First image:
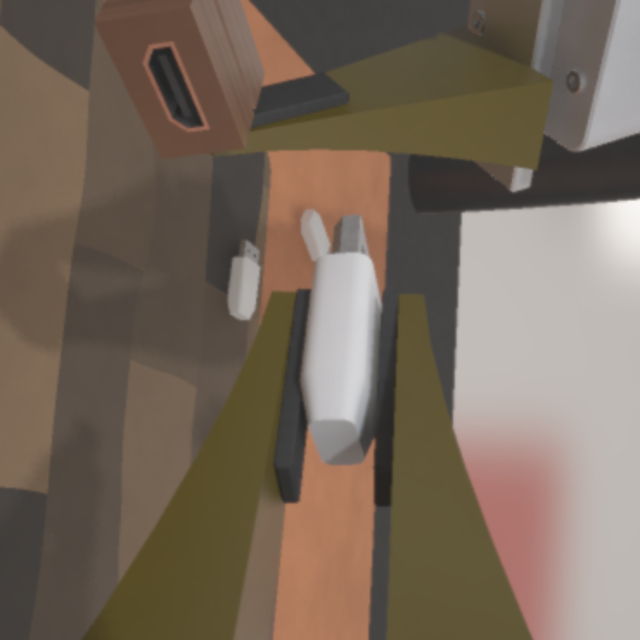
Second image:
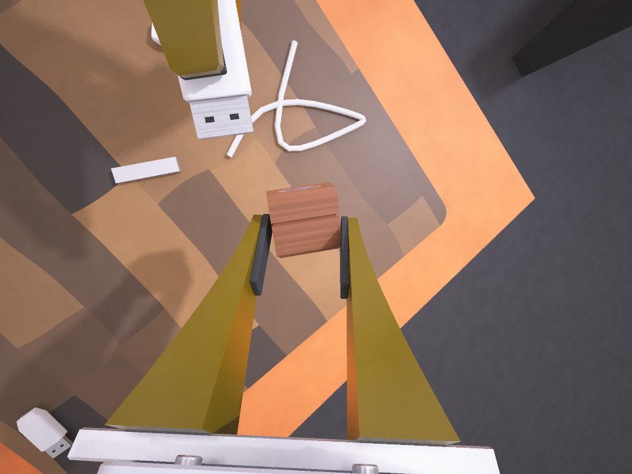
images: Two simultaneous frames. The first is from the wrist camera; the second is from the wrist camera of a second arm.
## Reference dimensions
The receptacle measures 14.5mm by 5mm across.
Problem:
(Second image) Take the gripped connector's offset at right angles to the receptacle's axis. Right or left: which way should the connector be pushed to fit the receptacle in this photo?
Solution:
It should be pushed to the right.
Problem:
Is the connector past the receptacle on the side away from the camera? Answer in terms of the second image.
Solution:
No
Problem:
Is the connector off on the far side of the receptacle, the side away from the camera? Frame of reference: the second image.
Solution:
No
